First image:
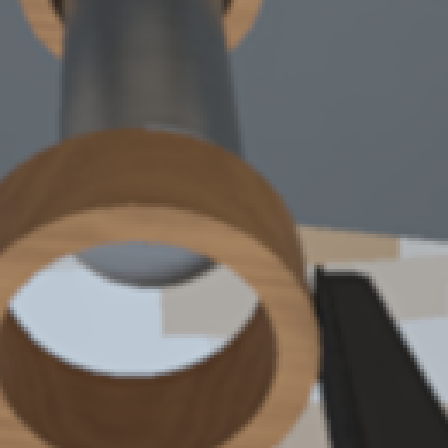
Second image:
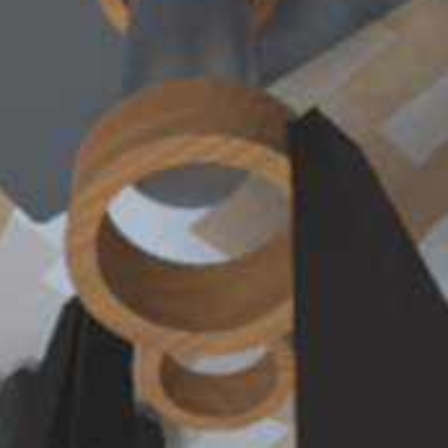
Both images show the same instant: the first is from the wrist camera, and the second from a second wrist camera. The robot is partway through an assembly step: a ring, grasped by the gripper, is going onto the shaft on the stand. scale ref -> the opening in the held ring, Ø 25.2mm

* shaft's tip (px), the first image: [153, 219]
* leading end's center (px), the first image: [133, 269]
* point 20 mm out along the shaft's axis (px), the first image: [160, 374]
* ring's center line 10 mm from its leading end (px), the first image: [135, 349]
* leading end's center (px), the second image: [200, 184]
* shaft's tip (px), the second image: [189, 156]
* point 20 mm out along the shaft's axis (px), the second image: [189, 273]
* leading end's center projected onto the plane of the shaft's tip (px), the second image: [199, 147]
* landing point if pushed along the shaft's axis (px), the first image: [132, 219]
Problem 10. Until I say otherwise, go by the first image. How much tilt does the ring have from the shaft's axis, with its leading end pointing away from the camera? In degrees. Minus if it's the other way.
0
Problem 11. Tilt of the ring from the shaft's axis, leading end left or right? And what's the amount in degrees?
0°
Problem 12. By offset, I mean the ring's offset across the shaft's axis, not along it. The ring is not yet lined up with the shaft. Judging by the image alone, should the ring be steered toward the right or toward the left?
Toward the right
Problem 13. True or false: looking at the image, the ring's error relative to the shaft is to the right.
False
